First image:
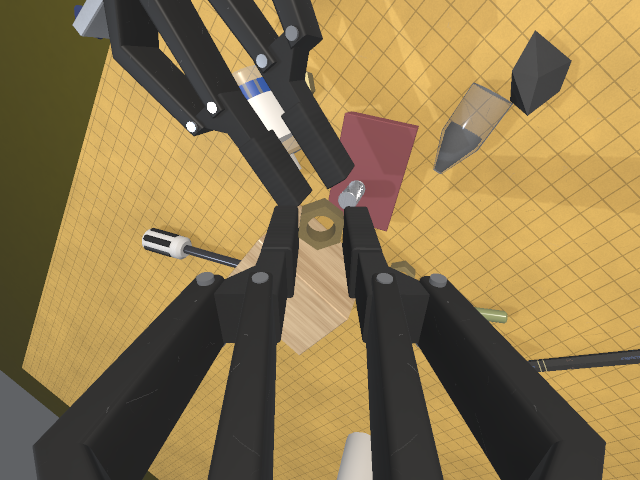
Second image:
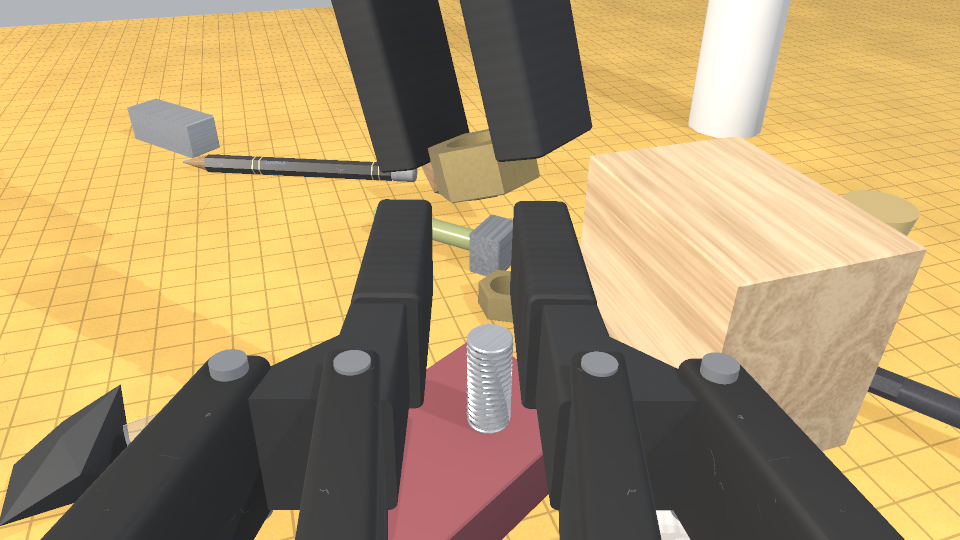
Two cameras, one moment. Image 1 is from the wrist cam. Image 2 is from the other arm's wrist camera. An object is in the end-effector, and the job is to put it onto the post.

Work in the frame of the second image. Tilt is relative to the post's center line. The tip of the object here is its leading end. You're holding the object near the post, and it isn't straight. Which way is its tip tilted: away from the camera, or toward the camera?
toward
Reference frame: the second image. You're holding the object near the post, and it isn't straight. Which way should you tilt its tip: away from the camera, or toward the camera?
away
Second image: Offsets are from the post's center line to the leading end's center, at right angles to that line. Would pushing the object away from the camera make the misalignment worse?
No
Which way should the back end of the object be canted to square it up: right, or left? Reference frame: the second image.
It should be canted right.
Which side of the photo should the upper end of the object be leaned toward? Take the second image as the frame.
The right.
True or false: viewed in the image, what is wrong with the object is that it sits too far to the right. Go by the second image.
False
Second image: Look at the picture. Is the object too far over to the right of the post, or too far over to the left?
left
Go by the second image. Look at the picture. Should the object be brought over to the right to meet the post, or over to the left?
right
